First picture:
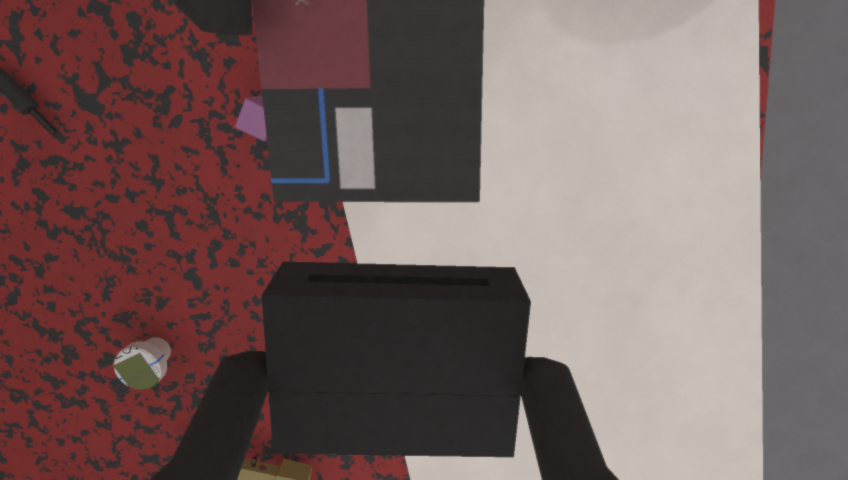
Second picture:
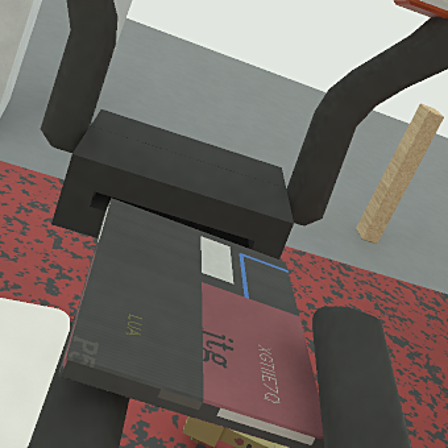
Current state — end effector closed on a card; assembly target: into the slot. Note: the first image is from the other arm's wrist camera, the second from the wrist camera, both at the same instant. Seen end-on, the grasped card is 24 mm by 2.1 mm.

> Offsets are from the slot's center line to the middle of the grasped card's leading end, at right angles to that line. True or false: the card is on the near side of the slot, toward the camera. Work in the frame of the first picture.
True
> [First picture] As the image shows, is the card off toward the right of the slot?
No
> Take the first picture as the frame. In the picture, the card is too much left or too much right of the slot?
Too much left
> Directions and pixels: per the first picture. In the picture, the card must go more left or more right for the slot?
More right
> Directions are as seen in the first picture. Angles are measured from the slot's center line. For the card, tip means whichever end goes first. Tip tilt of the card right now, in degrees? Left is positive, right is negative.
-2.7°
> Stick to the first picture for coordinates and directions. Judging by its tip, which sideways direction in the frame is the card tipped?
Right
